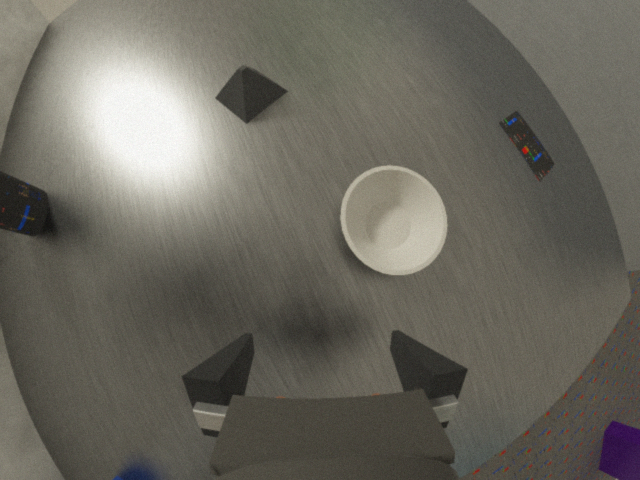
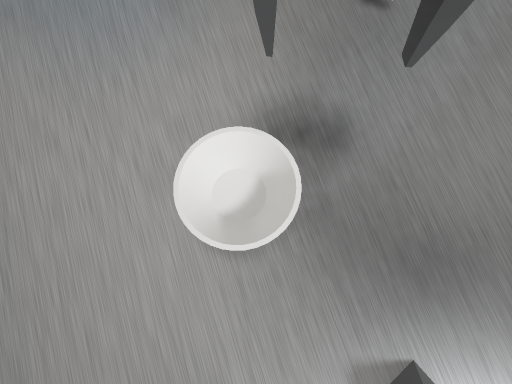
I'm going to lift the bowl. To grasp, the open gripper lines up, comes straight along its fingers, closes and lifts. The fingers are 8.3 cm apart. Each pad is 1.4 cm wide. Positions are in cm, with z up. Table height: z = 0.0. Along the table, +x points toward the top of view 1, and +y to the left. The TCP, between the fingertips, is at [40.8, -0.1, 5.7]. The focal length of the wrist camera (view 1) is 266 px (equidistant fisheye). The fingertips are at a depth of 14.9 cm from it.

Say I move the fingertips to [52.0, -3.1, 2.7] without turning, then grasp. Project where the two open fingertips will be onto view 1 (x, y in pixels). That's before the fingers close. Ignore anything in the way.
[306, 180] and [411, 182]

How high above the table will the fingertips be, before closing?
2.7 cm

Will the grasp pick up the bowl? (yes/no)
no
